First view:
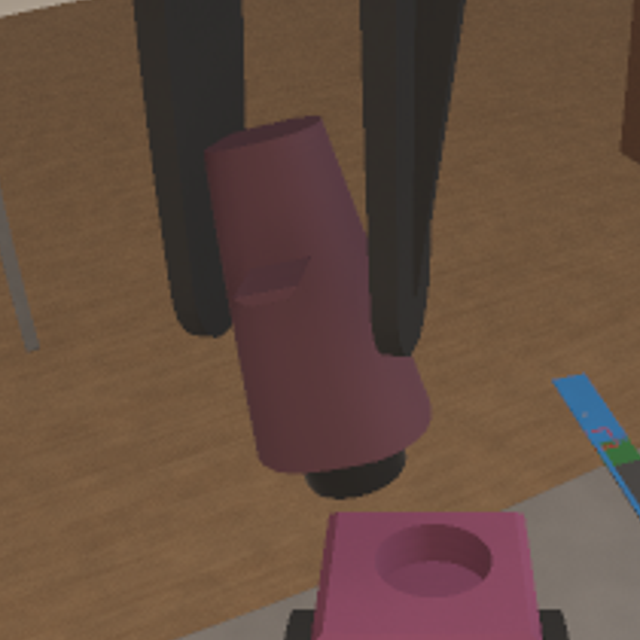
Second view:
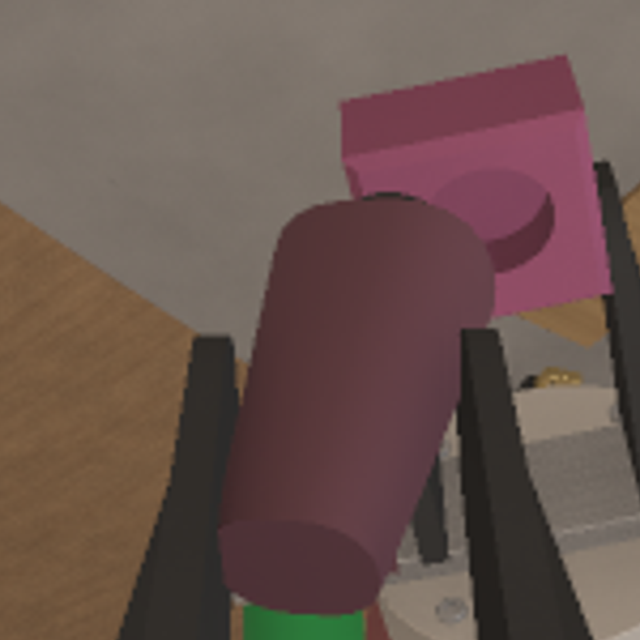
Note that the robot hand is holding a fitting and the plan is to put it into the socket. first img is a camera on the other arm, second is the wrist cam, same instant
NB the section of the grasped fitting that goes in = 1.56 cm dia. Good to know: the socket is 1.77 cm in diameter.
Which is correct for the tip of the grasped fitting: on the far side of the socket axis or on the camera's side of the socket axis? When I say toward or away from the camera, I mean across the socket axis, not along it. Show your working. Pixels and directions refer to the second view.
The second view: leading end at (395, 241), socket at (489, 223)
The first view: leading end at (357, 471), socket at (433, 559)
Let g be the gap along the axis, d the offset away from the second view's camera, and s the offset to the right in the second view
s ≈ -12.1 mm
In the second view it looks 0.2 mm out along the axis: 0.6 g + 0.8 d + 0.04 s = 0.2
In the first view it looks 13.2 mm out along the axis: 0.77 g - 0.63 d - 0.04 s = 13.2
Solving: g = 10.7 mm, d = -7.1 mm
Final answer: camera's side
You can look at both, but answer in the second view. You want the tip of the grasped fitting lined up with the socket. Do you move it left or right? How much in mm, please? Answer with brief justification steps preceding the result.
Leading end at (395, 241), socket at (489, 223)
Gap along the axis ≈ 10.6 mm
Pushed straight in, it lands at (391, 192)
Its miss has a component of 92.7 px left
Scale that way ≈ 7.67 px/mm
Offset = 92.7 / 7.67 = 12.1 mm
Final answer: right, 12.1 mm
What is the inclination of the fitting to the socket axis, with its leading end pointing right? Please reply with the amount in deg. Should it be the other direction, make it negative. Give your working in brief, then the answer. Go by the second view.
Leading end at (395, 241)
50 mm back along its center line: (301, 548)
If it were straight, that would be at (419, 555)
The difference has a component of 116.4 px left
At about 10.7 px/mm, that's 116.4 / 10.7 = 10.9 mm
Its tail end leans asin(10.9 / 50) = 13° that way, so its leading end points right
Final answer: +13
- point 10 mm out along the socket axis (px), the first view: (433, 505)
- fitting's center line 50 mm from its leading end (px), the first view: (267, 152)
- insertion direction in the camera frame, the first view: [0.00, 0.93, 0.38]
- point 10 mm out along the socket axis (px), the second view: (497, 269)
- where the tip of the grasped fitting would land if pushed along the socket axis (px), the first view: (359, 526)
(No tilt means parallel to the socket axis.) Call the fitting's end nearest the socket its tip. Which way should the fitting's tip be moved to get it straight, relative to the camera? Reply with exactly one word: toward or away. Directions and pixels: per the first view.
away
